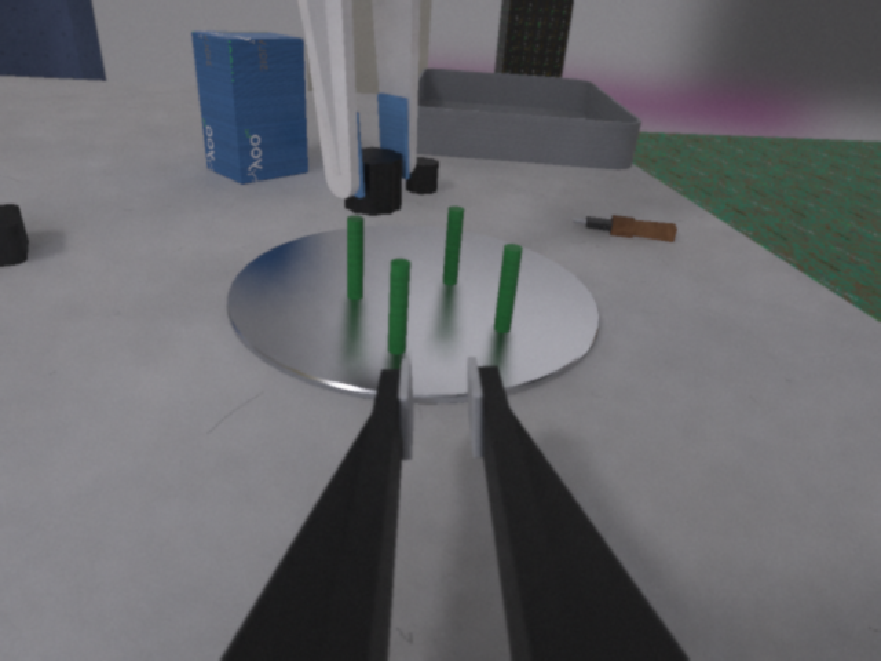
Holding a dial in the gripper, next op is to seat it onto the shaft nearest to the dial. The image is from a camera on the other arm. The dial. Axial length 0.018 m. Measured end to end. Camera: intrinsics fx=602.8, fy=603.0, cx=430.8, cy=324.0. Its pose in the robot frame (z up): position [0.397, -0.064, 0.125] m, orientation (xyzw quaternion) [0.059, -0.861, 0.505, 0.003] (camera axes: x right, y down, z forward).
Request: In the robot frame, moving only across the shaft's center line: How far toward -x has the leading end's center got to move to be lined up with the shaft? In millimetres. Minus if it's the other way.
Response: -7

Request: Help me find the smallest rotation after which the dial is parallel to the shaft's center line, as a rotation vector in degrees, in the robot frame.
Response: [2, -1, 0]

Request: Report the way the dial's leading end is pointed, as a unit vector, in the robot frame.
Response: [-0.01, -0.04, -1.00]

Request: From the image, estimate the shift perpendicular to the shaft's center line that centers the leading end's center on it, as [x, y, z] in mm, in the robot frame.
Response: [7.3, -4.8, 0.0]

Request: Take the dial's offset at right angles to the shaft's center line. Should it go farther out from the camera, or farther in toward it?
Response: Farther out from the camera, 6 mm.

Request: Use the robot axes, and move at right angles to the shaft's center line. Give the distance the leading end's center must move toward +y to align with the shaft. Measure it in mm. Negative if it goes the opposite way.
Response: -5
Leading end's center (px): [373, 205]
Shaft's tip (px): [355, 218]
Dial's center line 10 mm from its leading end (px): [373, 177]
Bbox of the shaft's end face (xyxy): [346, 215, 364, 221]
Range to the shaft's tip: 22.5 cm
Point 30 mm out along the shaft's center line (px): [355, 134]

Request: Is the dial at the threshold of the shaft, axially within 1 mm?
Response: No
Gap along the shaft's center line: 7 mm
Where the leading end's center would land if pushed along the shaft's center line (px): [372, 224]
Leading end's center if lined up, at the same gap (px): [355, 199]
